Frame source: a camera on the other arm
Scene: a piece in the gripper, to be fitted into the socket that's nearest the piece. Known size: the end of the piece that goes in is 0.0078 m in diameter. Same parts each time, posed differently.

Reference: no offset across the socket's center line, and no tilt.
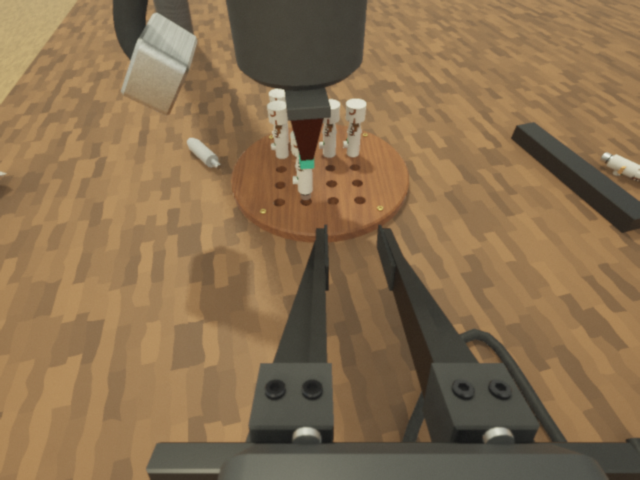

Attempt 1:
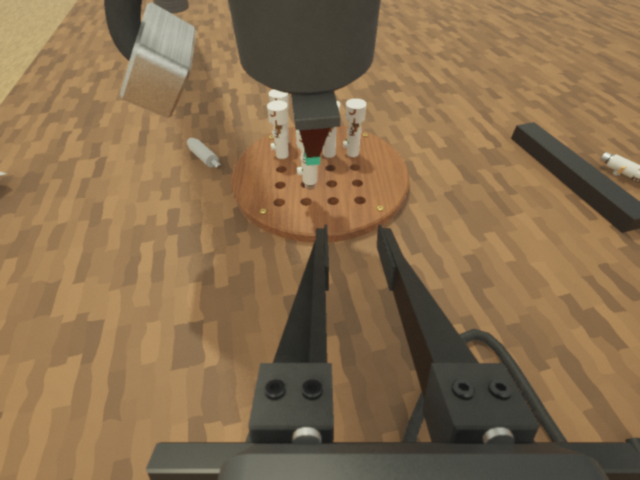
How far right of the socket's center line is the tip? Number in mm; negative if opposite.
3.7

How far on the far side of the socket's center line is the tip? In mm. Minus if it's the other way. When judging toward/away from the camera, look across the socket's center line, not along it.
2.9

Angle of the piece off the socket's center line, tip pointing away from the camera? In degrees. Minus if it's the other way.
8
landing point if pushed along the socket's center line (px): [310, 198]
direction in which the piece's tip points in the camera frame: [0.00, 0.55, 0.83]

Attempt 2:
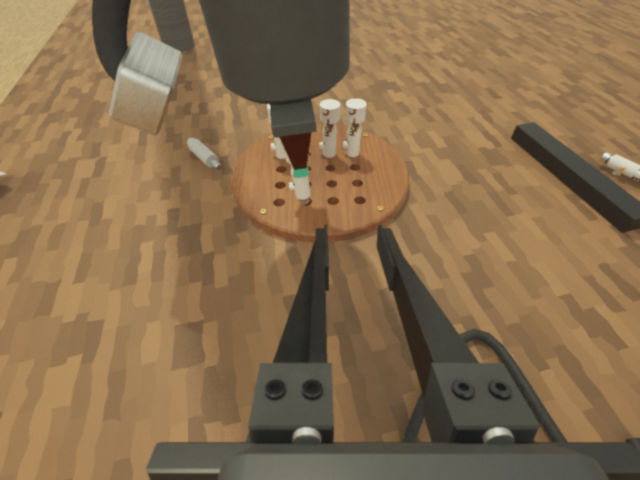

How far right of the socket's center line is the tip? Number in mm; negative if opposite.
-1.5

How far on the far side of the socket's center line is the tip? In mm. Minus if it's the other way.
-3.2

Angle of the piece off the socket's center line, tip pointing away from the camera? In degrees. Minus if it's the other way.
2

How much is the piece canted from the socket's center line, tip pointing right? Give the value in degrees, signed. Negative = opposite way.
4
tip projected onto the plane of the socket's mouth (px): [304, 204]
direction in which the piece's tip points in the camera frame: [0.07, 0.63, 0.78]

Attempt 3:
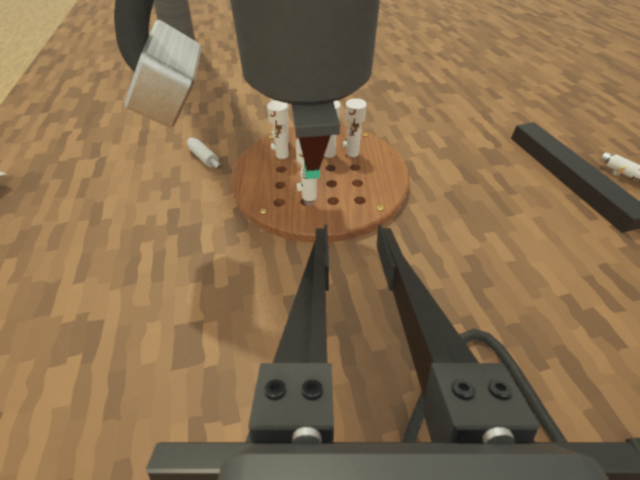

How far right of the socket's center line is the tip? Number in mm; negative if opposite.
2.7

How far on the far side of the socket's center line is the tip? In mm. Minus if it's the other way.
-5.2

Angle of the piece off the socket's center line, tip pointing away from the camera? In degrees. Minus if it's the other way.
3

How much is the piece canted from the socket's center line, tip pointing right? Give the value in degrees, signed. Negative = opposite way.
-1
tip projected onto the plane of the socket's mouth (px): [310, 206]
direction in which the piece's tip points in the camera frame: [0.00, 0.63, 0.78]

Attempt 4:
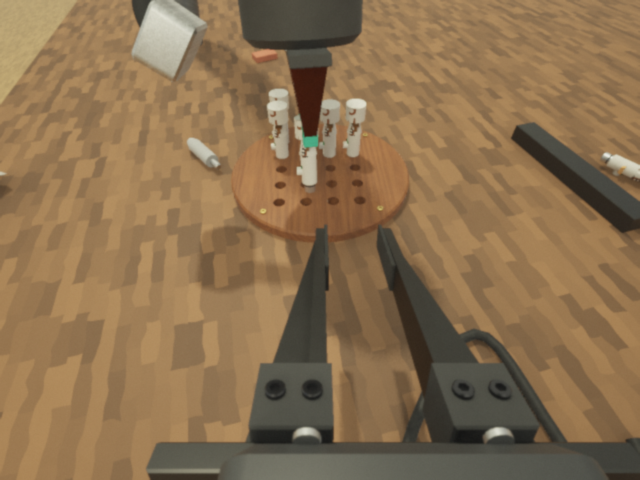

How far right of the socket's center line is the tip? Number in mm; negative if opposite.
3.4

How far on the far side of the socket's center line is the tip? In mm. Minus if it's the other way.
-1.1

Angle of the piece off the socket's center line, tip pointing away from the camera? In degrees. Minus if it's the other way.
-14

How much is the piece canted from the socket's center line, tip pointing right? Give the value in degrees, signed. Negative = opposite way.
1
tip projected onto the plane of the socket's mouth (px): [310, 202]
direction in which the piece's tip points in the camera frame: [0.04, 0.82, 0.57]

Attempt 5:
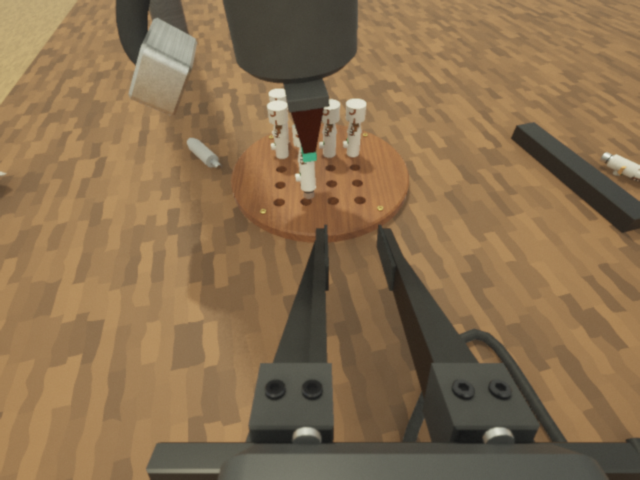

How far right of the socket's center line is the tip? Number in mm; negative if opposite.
2.4

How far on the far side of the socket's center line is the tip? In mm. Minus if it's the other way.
-0.8

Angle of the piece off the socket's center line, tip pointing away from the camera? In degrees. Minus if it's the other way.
-14

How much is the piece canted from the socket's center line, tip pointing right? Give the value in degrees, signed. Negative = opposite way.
2
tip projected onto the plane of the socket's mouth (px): [309, 202]
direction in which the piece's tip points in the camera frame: [0.05, 0.83, 0.56]

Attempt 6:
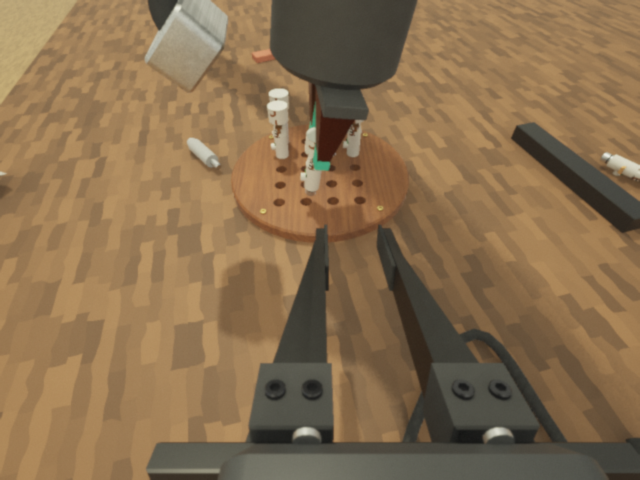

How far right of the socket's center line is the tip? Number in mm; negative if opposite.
3.7

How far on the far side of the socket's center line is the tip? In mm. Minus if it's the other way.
0.4

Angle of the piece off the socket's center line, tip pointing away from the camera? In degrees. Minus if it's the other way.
7

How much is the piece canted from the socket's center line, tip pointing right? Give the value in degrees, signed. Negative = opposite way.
-7
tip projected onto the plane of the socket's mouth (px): [311, 201]
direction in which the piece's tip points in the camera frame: [-0.12, 0.57, 0.82]

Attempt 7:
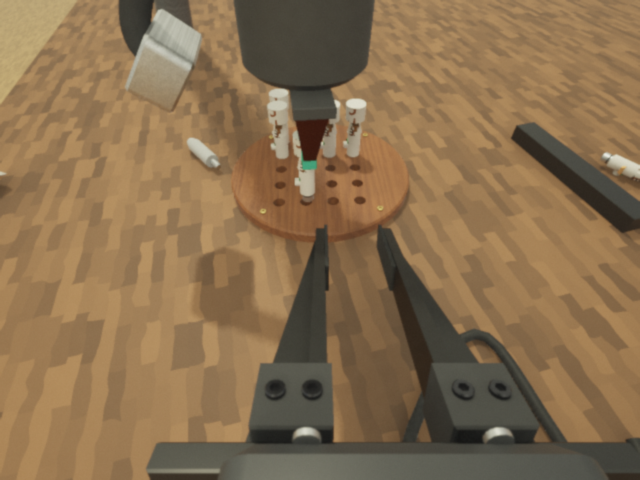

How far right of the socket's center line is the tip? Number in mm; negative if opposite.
1.5

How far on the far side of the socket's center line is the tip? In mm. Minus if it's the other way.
-2.4

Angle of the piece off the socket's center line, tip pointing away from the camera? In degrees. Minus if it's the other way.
-2

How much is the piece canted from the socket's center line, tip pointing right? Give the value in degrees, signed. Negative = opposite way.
0
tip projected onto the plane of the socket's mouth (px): [308, 203]
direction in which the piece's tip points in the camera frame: [0.01, 0.70, 0.72]
